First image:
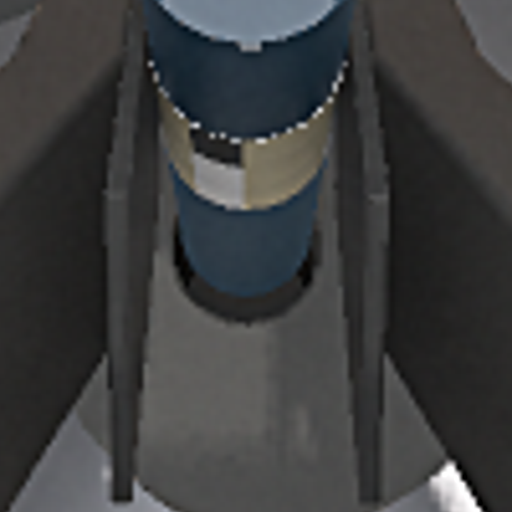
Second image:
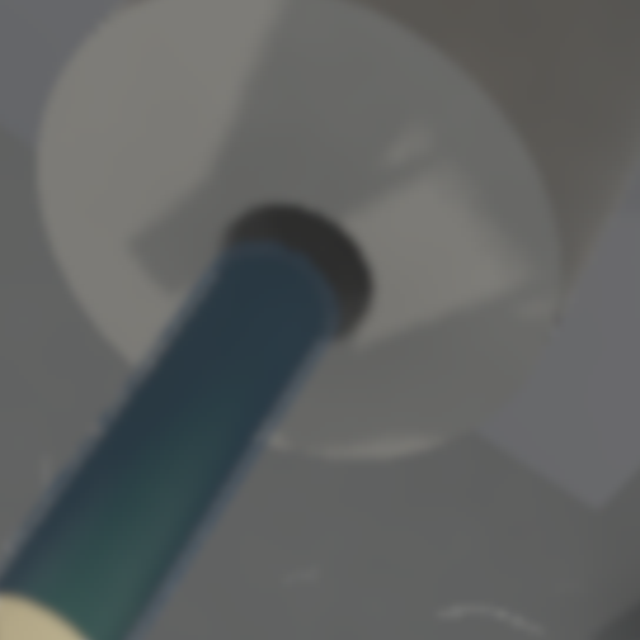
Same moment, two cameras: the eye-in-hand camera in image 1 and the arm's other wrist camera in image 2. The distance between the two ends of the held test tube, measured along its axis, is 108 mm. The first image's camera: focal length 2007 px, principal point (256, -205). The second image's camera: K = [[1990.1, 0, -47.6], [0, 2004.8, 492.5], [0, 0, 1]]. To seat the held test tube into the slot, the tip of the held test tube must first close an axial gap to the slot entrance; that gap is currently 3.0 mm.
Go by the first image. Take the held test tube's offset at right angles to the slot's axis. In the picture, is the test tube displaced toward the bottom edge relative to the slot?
No
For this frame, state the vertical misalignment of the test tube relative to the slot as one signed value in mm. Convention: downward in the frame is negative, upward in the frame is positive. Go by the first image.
+1.2 mm
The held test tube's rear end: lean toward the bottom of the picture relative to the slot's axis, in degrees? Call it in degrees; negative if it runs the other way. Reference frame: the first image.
-0.1
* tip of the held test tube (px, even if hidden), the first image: (246, 231)
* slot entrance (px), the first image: (245, 246)
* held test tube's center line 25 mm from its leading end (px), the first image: (246, 188)
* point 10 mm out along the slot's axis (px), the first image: (245, 231)
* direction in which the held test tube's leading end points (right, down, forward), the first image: [-0.01, 0.37, 0.93]
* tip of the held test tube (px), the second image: (274, 296)
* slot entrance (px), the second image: (294, 275)
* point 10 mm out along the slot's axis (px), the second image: (256, 333)
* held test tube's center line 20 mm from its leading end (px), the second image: (193, 416)
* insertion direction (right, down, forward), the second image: [0.48, -0.62, 0.62]
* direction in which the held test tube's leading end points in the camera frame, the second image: [0.48, -0.62, 0.62]
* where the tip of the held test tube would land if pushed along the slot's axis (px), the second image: (286, 280)
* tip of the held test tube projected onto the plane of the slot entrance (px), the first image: (246, 236)
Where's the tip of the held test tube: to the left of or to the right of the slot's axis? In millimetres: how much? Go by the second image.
left, 0.5 mm
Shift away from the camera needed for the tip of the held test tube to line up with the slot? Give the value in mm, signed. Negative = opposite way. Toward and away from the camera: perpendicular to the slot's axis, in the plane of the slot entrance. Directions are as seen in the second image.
-1.1
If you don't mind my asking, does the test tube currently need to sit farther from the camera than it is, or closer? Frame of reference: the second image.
closer
